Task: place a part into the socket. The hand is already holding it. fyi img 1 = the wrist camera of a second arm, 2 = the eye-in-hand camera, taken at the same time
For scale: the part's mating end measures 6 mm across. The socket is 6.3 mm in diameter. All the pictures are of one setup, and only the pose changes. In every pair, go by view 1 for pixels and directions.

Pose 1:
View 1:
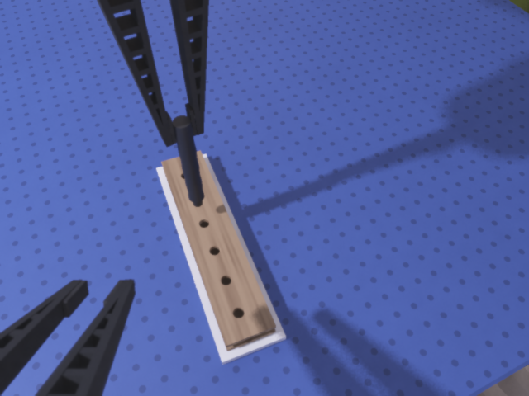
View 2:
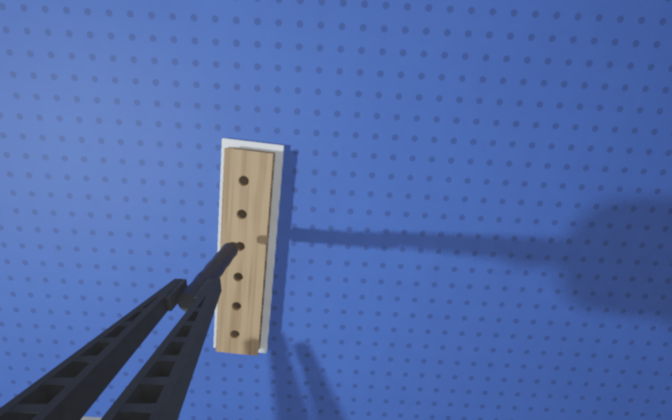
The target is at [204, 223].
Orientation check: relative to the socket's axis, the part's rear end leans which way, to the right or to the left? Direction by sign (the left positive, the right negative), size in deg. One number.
0.0

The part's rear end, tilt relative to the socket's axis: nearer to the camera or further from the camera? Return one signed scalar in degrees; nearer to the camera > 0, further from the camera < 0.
0.0

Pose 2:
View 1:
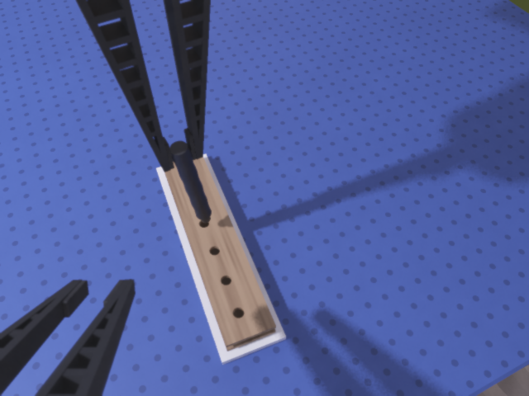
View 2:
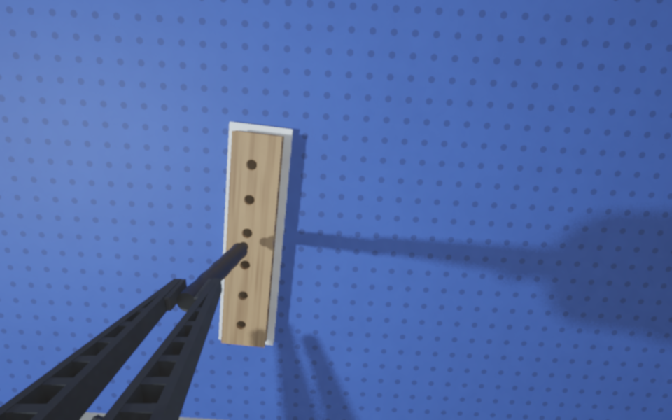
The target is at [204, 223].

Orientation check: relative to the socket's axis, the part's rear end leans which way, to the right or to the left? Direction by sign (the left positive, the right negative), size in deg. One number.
5.6

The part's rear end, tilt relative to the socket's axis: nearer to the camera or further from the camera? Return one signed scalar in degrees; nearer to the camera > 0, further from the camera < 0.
2.4

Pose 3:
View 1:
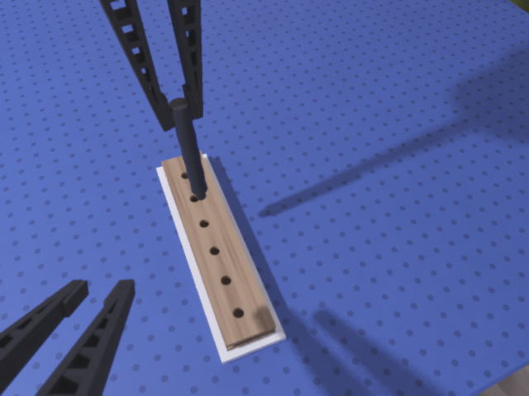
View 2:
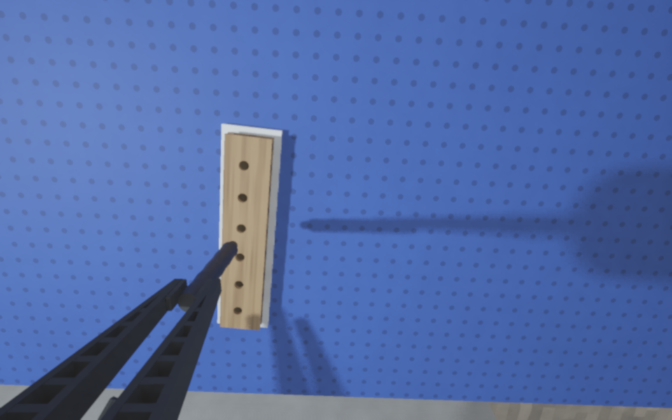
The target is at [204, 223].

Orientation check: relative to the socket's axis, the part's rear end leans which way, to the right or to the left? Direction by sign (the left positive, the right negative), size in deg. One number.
1.9

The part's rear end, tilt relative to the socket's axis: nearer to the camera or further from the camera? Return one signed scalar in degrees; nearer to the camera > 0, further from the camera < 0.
-3.0

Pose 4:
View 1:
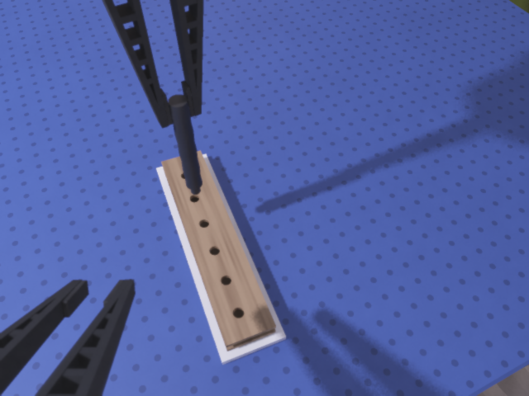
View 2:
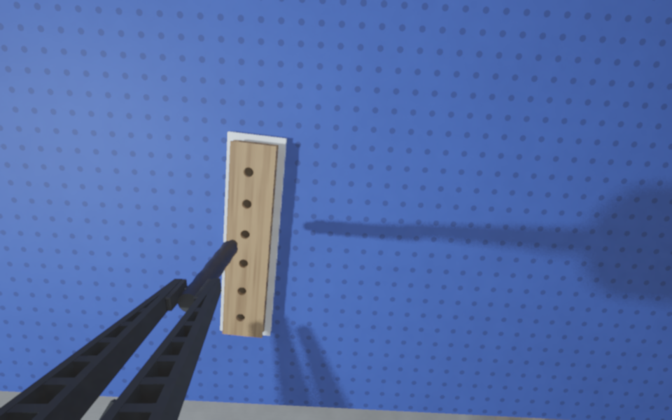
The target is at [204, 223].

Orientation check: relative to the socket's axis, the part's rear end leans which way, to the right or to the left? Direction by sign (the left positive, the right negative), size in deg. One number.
0.0

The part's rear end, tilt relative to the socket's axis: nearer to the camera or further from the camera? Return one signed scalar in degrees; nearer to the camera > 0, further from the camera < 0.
0.0

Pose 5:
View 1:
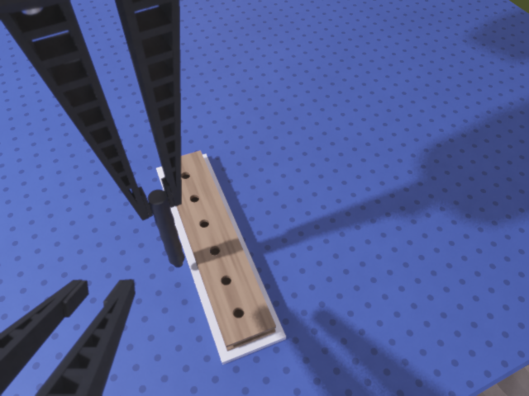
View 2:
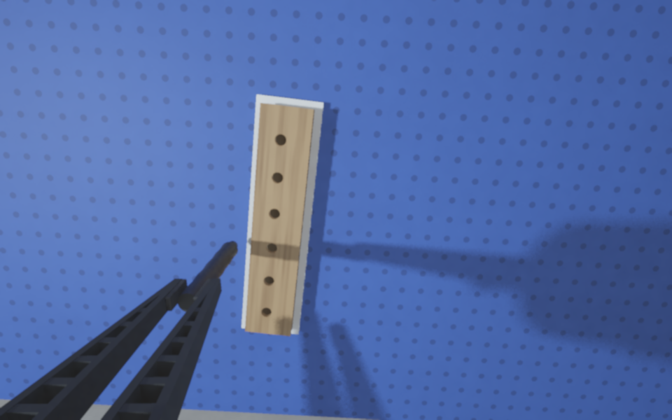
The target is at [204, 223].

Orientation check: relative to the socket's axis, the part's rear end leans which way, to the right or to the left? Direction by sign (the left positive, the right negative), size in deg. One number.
-0.4

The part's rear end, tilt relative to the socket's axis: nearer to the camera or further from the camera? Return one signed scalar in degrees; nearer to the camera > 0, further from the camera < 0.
1.0
